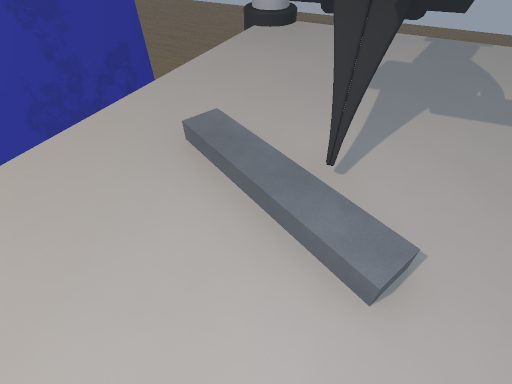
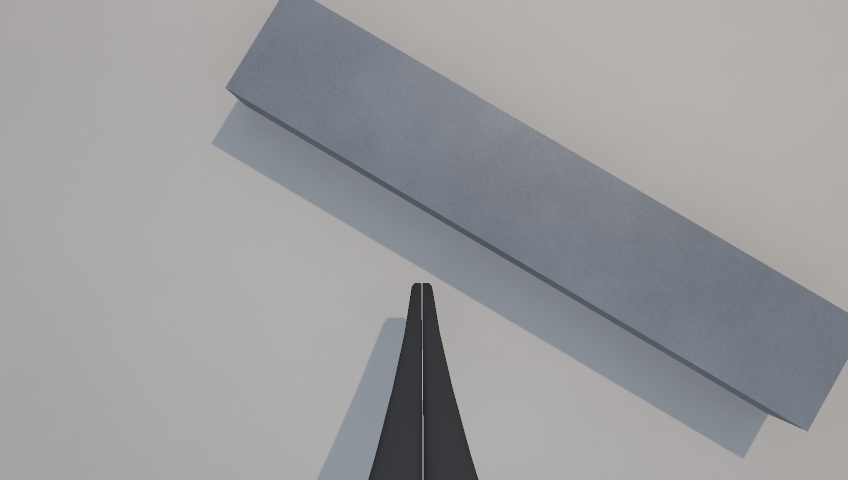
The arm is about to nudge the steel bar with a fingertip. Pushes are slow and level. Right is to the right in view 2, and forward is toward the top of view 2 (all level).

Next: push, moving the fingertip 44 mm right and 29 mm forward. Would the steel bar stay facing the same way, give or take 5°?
Yes

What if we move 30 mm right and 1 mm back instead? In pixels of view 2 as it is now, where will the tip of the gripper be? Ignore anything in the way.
(535, 295)

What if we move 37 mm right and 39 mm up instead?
(609, 302)
